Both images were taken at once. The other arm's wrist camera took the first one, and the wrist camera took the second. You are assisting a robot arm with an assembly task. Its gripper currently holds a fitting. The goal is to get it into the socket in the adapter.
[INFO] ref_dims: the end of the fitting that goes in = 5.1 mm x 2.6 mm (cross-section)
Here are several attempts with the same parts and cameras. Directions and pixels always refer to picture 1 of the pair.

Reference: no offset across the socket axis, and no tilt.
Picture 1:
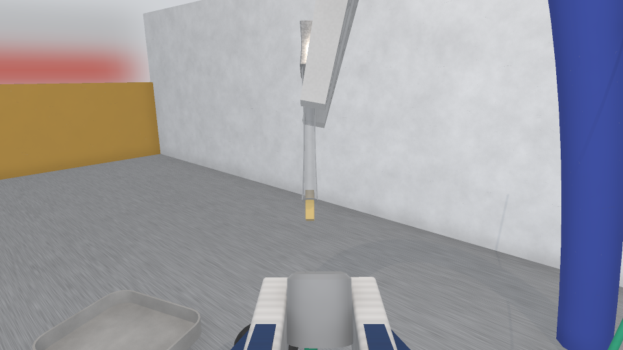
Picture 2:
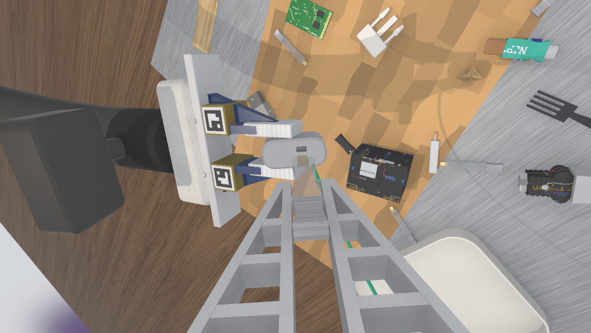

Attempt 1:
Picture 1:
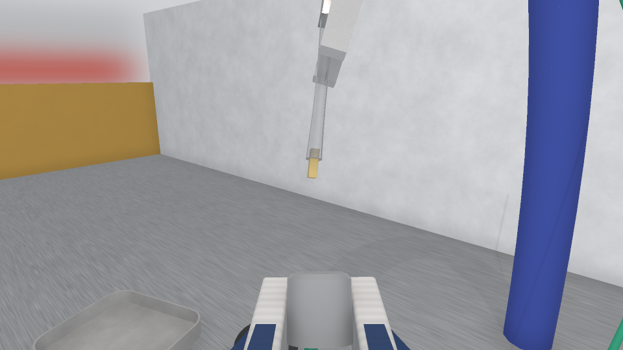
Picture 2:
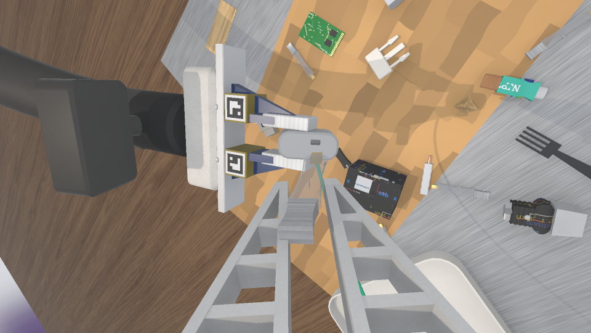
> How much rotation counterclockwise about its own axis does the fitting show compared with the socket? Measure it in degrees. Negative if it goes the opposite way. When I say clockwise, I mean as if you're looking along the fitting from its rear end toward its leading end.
7.0
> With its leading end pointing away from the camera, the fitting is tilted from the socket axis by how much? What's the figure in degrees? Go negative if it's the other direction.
9.8
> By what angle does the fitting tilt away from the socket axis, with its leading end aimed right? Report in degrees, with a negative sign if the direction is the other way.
-6.4
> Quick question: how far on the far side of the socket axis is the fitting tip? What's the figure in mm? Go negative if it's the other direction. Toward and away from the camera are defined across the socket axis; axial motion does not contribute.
-1.4
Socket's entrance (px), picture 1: [310, 272]
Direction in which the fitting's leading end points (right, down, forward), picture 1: [-0.10, 0.99, -0.06]
